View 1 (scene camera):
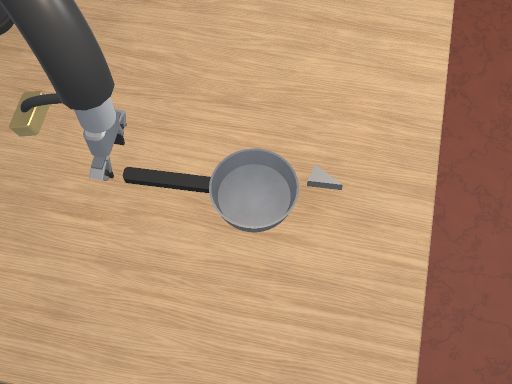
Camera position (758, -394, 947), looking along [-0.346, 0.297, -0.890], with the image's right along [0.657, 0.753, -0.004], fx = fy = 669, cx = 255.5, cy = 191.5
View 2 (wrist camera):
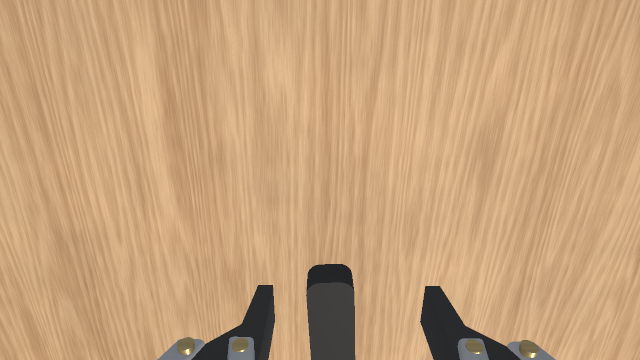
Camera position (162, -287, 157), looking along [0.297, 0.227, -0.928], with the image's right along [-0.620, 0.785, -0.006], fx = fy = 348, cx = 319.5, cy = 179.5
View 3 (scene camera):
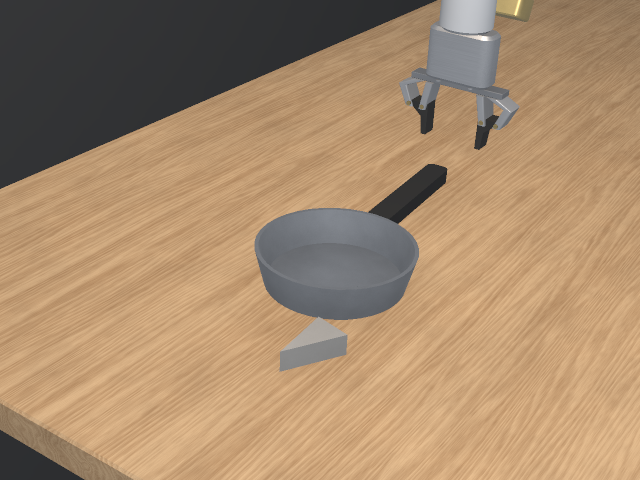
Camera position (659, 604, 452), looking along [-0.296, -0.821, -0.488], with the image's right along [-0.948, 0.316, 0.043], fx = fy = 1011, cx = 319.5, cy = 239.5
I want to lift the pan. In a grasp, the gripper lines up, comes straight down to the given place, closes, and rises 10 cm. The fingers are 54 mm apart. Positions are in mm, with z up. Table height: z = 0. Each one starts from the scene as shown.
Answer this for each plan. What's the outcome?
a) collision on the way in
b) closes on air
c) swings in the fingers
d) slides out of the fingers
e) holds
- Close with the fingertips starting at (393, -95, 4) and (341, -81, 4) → a
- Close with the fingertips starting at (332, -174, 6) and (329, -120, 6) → a
